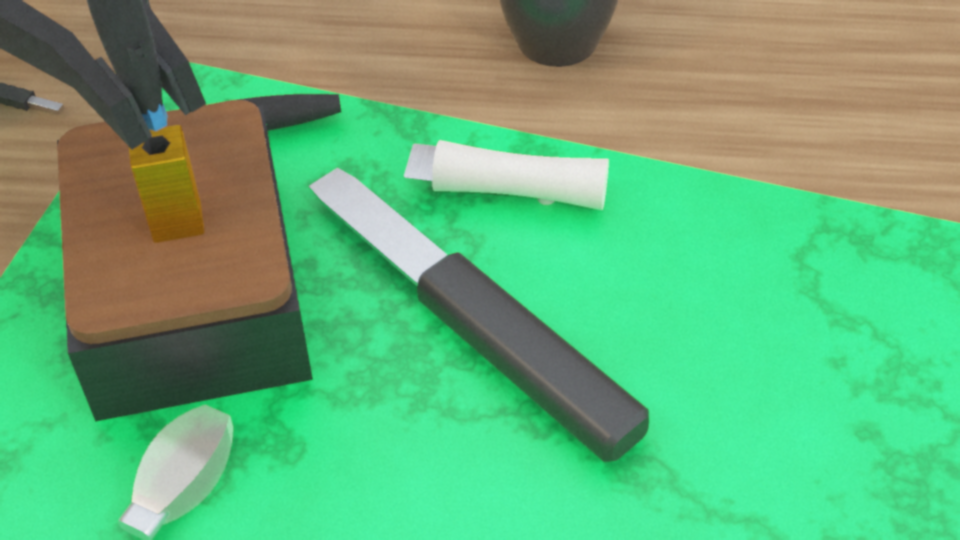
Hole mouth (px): (156, 145)
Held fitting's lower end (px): (156, 122)
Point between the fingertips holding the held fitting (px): (159, 105)
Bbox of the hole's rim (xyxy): [142, 135, 170, 155]
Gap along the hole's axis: 12 mm
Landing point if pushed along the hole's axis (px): (164, 152)

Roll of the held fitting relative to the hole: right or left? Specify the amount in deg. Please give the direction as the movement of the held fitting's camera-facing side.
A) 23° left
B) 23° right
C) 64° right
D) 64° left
B

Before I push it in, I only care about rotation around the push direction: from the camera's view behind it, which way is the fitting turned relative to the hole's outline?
Counterclockwise

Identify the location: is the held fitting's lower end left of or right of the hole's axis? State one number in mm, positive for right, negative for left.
2

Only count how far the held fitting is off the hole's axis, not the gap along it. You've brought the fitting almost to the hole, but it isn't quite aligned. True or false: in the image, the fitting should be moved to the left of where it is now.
True

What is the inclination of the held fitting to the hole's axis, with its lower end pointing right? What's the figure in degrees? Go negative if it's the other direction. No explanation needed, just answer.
3

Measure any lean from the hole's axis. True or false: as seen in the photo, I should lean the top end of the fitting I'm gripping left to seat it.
False

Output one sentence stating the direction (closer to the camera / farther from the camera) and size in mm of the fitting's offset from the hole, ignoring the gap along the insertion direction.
The fitting is 4 mm closer to the camera.

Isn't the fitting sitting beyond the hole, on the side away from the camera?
No
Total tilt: 3°
